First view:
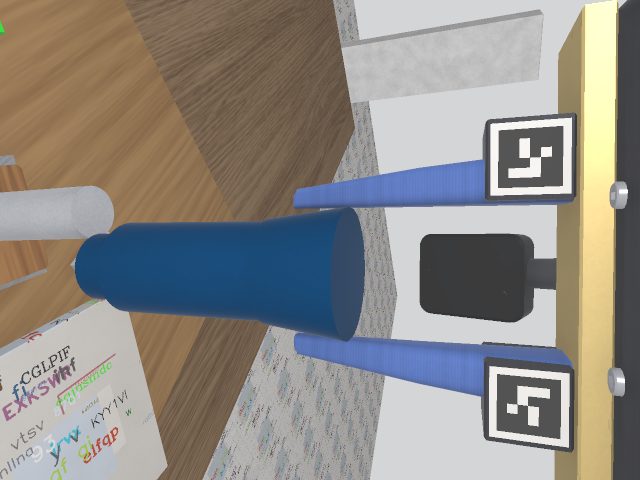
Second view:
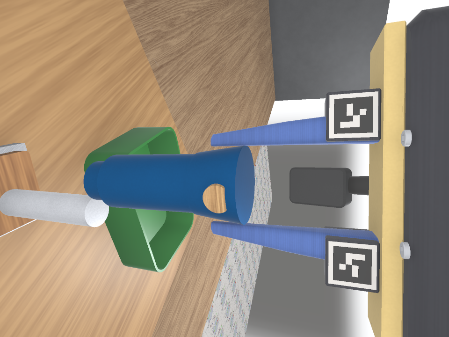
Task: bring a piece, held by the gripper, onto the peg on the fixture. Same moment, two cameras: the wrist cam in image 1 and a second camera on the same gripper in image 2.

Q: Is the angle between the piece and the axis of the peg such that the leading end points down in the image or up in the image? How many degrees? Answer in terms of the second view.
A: 1.3 degrees down
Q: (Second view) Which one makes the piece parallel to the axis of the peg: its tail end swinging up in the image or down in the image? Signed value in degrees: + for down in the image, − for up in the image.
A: 1.3
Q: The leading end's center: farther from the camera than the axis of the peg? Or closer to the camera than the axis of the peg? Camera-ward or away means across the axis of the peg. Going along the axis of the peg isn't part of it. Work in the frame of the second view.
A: Closer
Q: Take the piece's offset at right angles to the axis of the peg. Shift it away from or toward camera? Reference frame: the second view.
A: Away
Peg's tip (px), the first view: (93, 212)
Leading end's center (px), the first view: (102, 265)
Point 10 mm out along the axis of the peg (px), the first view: (119, 210)
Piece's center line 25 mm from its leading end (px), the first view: (169, 268)
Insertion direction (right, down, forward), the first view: [-0.95, 0.02, 0.32]
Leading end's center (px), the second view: (99, 180)
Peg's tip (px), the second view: (97, 211)
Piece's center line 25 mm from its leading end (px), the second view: (139, 181)
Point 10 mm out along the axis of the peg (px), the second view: (112, 213)
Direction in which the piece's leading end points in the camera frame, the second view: [-0.95, 0.00, 0.32]
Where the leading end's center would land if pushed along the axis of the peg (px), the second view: (96, 180)
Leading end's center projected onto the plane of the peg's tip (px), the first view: (97, 265)
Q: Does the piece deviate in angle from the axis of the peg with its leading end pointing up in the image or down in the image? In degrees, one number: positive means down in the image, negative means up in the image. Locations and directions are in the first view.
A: -1.3
